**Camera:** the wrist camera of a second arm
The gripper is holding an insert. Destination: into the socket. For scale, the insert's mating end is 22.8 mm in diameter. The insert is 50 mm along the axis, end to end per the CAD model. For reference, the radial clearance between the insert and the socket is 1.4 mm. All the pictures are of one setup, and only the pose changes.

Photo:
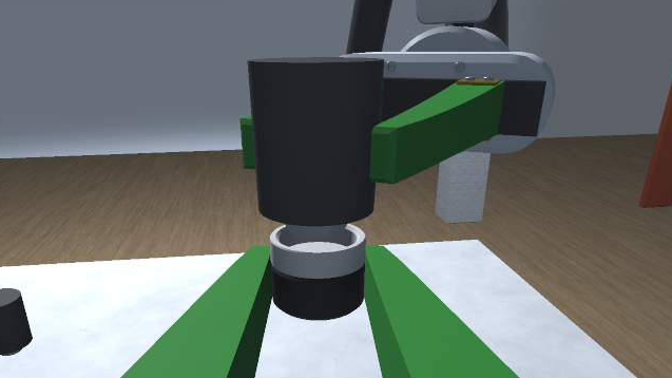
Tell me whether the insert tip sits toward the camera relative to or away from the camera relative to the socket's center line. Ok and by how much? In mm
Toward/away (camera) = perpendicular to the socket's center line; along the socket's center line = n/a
toward, 0.2 mm
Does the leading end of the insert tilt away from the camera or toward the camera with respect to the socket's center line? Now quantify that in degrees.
0°
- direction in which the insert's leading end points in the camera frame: [0.01, 0.90, 0.43]
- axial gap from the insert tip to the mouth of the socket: 2.0 mm

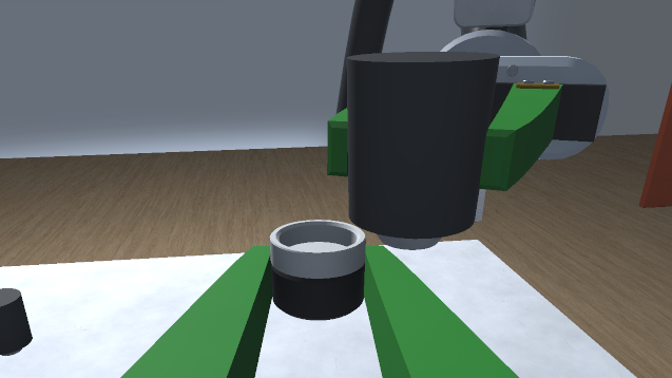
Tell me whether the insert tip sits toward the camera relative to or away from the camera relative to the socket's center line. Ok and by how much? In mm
toward, 9.1 mm
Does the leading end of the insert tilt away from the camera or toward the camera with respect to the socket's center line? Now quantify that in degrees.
away, 2°
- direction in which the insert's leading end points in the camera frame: [0.02, 0.89, 0.46]
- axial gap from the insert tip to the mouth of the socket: 3.1 mm

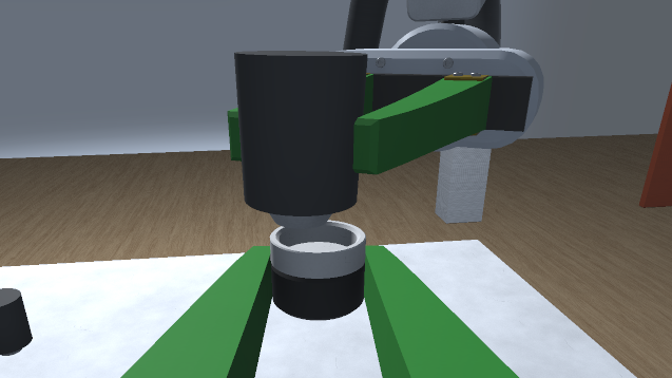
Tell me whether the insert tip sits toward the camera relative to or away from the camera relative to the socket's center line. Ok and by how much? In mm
away, 4.7 mm
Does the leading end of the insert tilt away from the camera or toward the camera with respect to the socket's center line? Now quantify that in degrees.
away, 1°
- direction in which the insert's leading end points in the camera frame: [-0.01, 0.90, 0.44]
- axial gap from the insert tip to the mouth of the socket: 3.7 mm

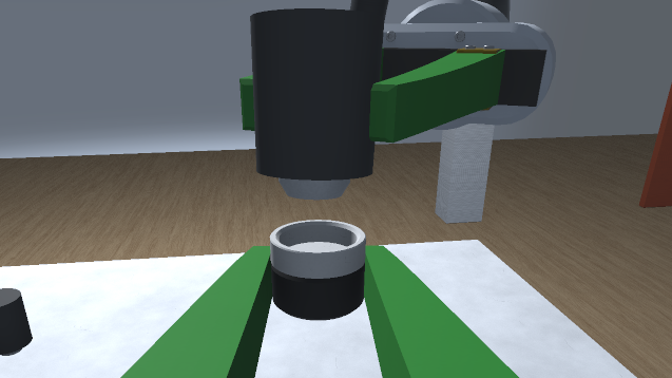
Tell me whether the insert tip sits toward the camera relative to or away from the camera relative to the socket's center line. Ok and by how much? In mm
away, 2.9 mm
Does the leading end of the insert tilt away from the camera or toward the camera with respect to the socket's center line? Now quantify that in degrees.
toward, 5°
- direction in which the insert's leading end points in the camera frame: [-0.02, 0.94, 0.34]
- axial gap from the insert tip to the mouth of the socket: 12.7 mm

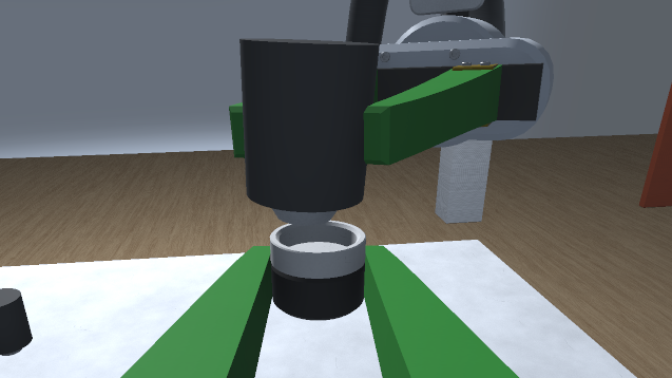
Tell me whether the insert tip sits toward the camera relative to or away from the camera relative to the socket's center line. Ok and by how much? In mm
toward, 0.7 mm
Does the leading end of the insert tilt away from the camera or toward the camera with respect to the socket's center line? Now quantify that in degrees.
away, 1°
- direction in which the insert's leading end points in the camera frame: [-0.04, 0.90, 0.44]
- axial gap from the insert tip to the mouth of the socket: 6.7 mm
